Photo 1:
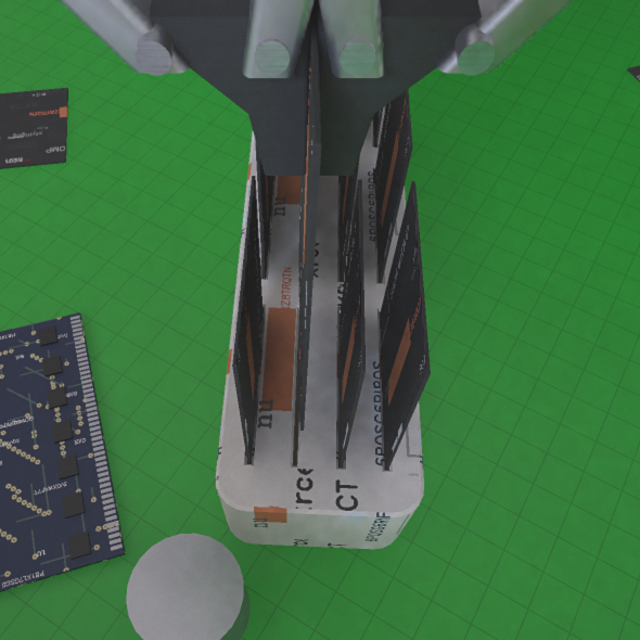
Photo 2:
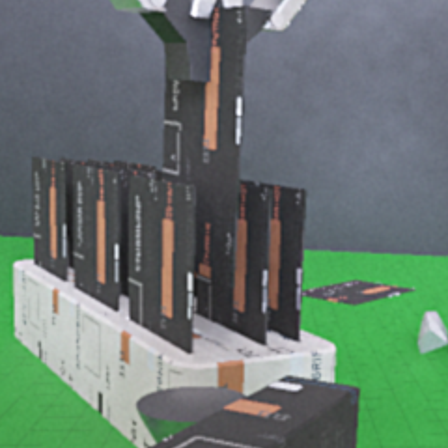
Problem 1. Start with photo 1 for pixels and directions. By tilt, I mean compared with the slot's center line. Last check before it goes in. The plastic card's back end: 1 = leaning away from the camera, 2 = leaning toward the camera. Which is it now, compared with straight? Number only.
2
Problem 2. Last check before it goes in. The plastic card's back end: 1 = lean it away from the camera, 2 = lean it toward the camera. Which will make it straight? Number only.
1
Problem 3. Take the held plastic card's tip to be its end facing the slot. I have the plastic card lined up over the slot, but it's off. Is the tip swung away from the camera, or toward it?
Away from the camera.
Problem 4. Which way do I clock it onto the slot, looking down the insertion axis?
Clockwise
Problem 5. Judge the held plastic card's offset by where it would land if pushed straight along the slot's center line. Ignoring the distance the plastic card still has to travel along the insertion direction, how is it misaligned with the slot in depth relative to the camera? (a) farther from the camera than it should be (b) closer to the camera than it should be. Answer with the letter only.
a
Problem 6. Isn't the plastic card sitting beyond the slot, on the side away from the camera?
Yes
